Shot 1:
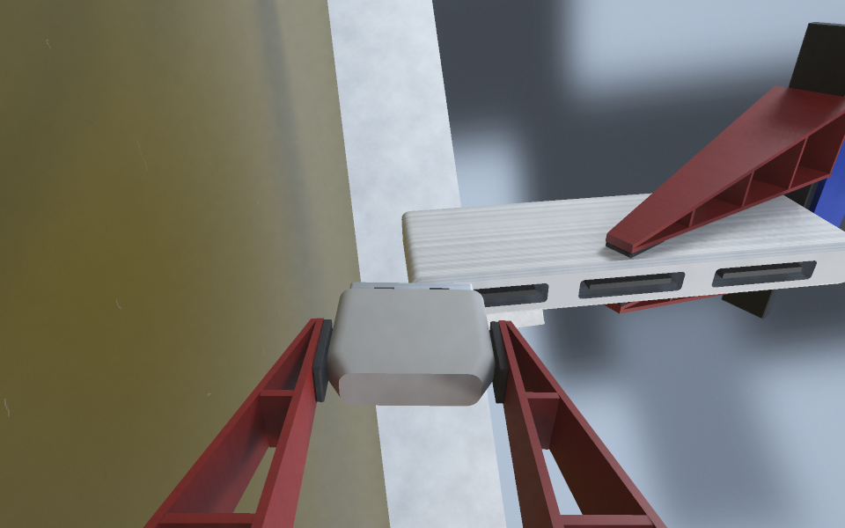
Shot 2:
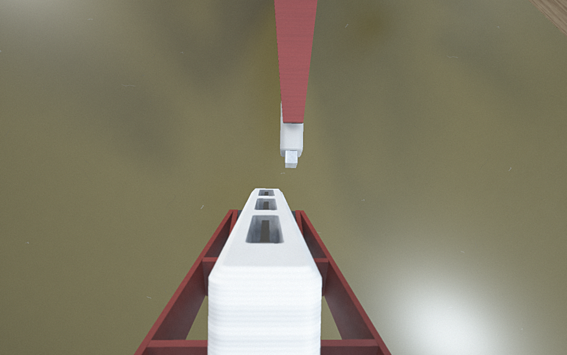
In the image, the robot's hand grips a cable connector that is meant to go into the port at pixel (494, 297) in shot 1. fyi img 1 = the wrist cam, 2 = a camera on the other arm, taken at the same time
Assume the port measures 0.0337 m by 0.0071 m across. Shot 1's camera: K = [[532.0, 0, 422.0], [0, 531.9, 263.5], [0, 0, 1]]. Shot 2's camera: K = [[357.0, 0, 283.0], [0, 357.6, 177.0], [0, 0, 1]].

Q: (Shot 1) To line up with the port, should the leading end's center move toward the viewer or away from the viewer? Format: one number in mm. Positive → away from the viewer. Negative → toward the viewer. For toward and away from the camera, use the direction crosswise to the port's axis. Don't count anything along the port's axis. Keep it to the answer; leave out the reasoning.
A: 18.1
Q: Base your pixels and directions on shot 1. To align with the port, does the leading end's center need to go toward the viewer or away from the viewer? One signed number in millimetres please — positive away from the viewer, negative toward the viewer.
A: 18.1
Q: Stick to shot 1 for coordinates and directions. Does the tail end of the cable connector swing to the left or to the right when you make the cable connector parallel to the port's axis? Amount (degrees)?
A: 5° right
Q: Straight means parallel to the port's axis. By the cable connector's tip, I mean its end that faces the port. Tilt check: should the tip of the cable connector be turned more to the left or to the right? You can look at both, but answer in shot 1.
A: left
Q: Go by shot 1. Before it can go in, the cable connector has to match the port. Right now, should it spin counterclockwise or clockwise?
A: counterclockwise
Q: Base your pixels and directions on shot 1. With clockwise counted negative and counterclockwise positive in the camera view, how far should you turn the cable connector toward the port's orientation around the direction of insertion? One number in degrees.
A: +3°
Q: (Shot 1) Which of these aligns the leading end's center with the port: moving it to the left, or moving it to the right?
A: Right
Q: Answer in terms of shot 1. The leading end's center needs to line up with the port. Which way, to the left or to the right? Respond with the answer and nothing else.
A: Right
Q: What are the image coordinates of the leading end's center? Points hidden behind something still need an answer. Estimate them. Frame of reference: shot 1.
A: (411, 292)
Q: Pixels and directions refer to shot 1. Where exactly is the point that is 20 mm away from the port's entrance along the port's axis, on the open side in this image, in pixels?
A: (510, 338)
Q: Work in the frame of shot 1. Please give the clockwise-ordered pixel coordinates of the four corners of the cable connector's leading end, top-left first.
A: (350, 281), (473, 283), (471, 302), (351, 301)
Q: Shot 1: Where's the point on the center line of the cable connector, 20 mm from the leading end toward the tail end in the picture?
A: (411, 339)
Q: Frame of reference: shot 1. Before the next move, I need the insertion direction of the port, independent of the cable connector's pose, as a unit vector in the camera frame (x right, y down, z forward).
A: [-0.10, -0.52, 0.85]
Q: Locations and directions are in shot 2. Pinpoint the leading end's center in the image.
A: (290, 165)
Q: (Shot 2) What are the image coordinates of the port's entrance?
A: (266, 192)
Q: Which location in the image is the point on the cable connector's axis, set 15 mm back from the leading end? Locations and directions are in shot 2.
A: (291, 138)
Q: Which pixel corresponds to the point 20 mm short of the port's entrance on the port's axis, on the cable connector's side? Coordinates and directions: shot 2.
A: (267, 149)
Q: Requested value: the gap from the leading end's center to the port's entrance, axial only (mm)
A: 12.4
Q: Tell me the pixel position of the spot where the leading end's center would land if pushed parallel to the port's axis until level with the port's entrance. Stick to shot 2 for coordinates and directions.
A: (290, 188)
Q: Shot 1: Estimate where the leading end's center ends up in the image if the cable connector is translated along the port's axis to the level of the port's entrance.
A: (408, 268)
